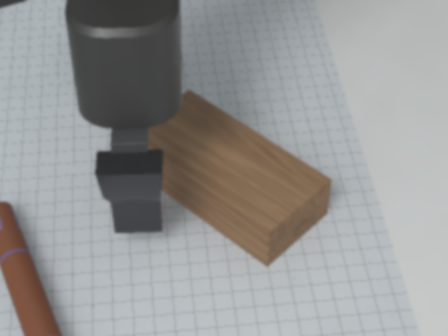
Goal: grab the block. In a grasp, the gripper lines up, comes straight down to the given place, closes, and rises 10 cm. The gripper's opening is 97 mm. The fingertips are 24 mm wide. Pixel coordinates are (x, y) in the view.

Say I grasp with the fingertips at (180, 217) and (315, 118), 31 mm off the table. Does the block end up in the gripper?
No.
